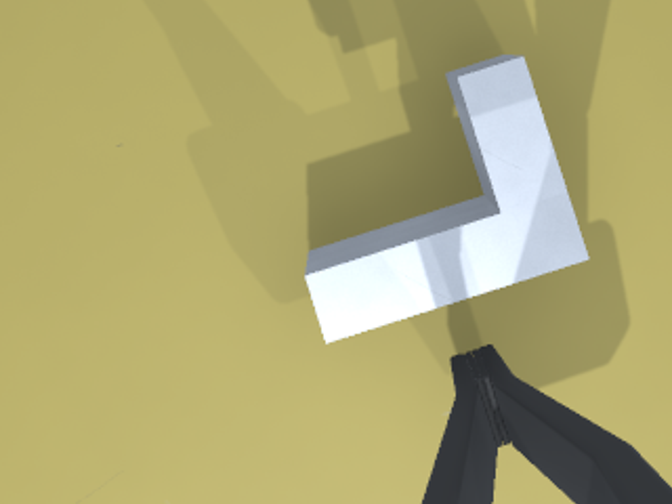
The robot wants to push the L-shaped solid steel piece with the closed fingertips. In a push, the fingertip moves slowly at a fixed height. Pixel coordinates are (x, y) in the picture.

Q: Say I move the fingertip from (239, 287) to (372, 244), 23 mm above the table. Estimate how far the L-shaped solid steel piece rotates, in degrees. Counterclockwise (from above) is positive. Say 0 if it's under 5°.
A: 0
